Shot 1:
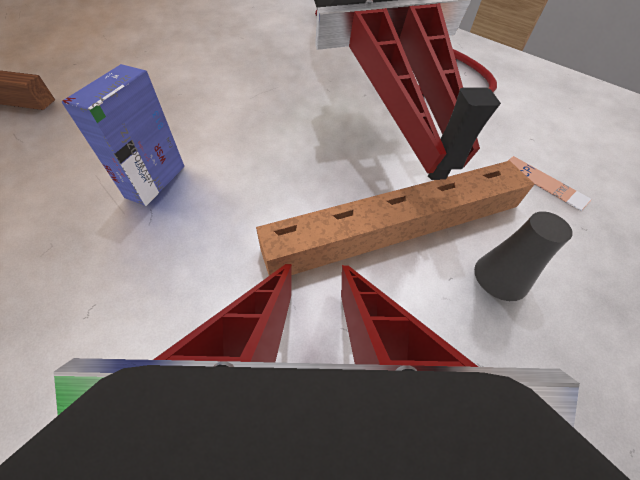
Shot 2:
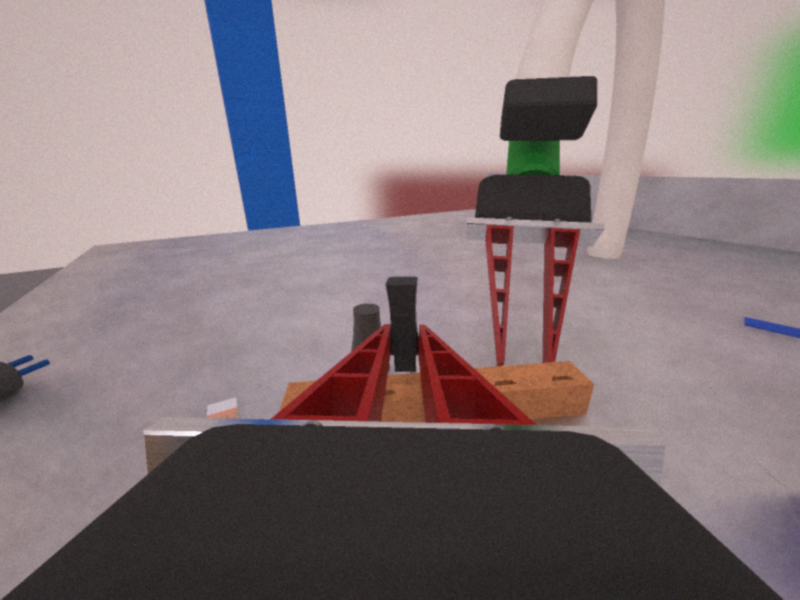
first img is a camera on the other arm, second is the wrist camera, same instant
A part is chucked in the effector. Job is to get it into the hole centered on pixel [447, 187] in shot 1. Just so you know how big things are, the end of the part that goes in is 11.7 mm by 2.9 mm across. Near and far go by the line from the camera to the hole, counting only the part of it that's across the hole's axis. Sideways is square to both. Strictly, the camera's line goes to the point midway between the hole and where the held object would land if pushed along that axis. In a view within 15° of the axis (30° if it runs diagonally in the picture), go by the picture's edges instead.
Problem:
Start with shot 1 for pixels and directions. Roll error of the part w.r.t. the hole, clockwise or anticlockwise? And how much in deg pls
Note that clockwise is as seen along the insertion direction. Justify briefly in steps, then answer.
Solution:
Across its lower end, its midline runs from (428, 178) to (446, 177)
Matched to the hole, that would run from (429, 180) to (445, 176)
So it's rolled about 13° clockwise
So: clockwise, 13°
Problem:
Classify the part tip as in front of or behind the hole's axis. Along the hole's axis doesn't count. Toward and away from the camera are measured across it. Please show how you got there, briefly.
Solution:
Shot 1: lower end at (437, 178), hole at (447, 187)
Shot 2: lower end at (405, 370), hole at (384, 392)
Let g be the gap along the axis, d the offset away from shot 1's camera, and s the offset to the right in shot 1
s ≈ -6.9 mm
In shot 1 it looks 2.8 mm out along the axis: 0.76 g + 0.65 d + 0.01 s = 2.8
In shot 2 it looks 10.5 mm out along the axis: 0.78 g - 0.42 d + 0.46 s = 10.5
Solving: g = 12.2 mm, d = -9.9 mm
So: in front
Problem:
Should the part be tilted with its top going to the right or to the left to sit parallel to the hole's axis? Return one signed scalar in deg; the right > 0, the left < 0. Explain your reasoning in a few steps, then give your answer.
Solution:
Lower end at (437, 178)
50 mm back along its center line: (479, 96)
If it were straight, that would be at (474, 94)
The difference has a component of 5.9 px to the right
At about 2.38 px/mm, that's 5.9 / 2.38 = 2.5 mm
Its top leans asin(2.5 / 50) = 3° that way, so its lower end points to the left
So: -3
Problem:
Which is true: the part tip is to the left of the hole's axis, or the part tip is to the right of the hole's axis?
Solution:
left
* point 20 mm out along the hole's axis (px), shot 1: (459, 161)
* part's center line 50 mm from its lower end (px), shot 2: (402, 281)
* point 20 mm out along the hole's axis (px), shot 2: (383, 361)
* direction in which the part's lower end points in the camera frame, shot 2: [0.04, 0.94, 0.33]
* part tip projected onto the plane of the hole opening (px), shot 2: (405, 389)
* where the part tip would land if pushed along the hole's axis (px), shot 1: (431, 193)
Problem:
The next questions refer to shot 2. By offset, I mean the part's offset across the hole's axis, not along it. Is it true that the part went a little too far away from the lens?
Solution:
Yes
